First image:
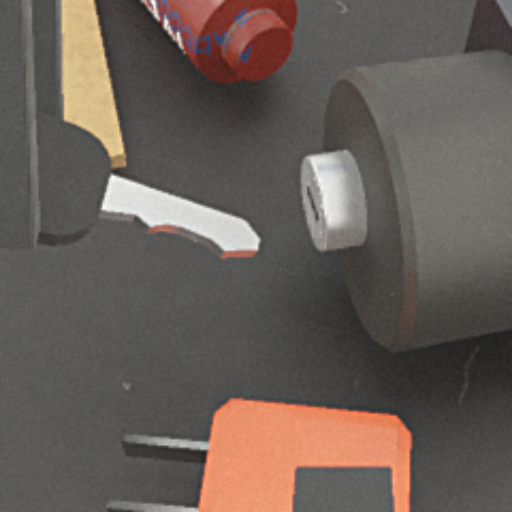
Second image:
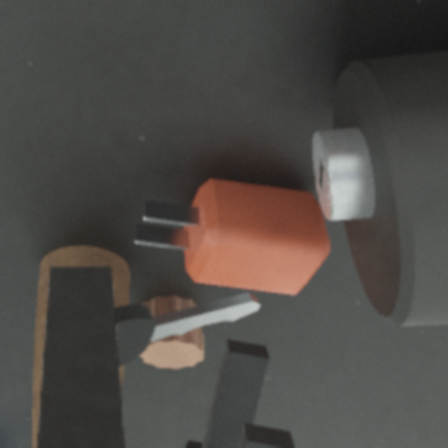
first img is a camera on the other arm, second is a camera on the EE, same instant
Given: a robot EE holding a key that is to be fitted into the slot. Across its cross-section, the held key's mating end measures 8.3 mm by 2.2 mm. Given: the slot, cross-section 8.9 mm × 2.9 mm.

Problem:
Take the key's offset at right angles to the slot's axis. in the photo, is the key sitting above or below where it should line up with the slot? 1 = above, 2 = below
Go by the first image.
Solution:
2

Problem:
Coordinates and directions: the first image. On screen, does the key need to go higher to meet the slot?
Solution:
Yes

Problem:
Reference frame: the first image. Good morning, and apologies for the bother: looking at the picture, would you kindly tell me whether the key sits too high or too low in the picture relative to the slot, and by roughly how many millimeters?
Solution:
Too low, by 6 mm

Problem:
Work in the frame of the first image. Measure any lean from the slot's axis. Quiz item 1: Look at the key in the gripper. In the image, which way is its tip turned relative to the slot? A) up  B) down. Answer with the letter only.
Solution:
B

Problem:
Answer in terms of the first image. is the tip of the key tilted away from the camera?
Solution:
yes

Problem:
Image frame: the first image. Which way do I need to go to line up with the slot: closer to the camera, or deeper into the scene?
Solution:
Deeper into the scene.

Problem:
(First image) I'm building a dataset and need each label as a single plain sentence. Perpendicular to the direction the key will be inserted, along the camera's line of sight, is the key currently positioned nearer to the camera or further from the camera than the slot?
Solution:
It is positioned nearer to the camera.
